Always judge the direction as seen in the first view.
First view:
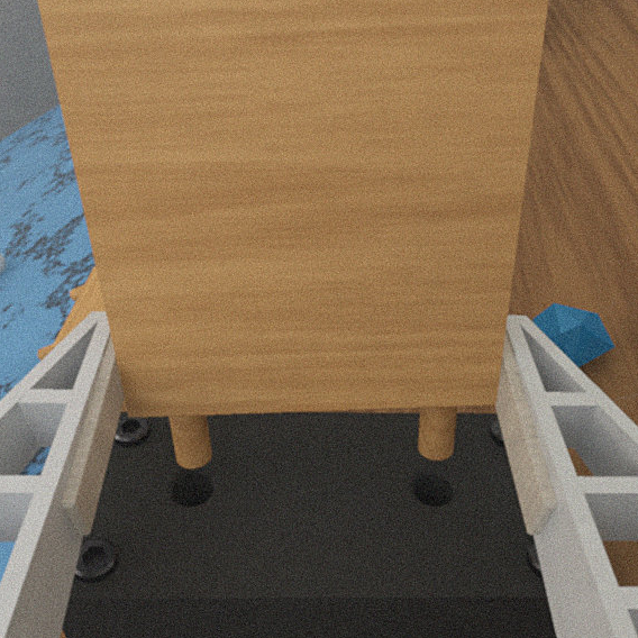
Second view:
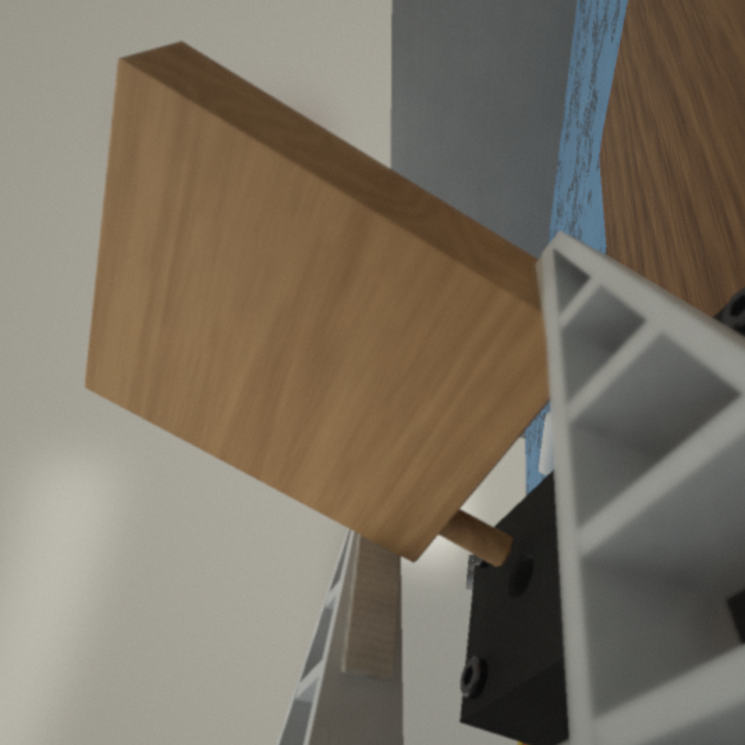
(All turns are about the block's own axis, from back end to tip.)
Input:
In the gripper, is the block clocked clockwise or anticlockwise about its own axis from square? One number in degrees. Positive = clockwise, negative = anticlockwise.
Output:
0
